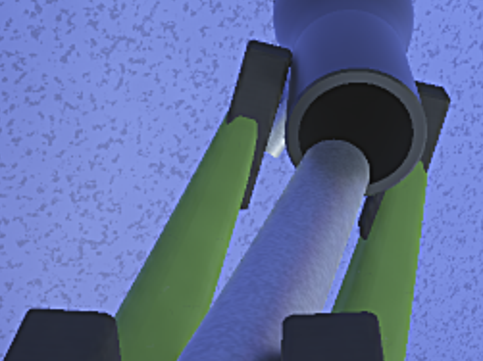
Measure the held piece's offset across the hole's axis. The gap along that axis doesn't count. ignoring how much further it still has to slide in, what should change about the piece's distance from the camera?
make it closer

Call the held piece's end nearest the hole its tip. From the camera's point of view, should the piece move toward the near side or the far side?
Toward the near side.

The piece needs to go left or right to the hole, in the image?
Right

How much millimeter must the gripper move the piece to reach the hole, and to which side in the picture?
3 mm to the right

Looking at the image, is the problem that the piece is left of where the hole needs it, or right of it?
It's left of it.

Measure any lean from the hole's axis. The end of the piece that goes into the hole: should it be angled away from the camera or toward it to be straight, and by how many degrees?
Toward the camera, 6°

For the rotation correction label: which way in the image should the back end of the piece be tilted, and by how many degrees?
Right, 9°
